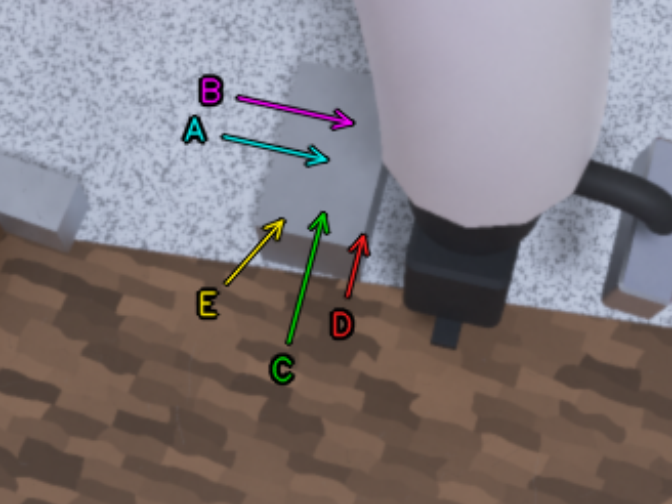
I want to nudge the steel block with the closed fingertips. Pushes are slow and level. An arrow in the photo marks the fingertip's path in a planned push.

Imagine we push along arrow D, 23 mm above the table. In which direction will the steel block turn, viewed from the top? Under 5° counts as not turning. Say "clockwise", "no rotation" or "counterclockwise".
counterclockwise
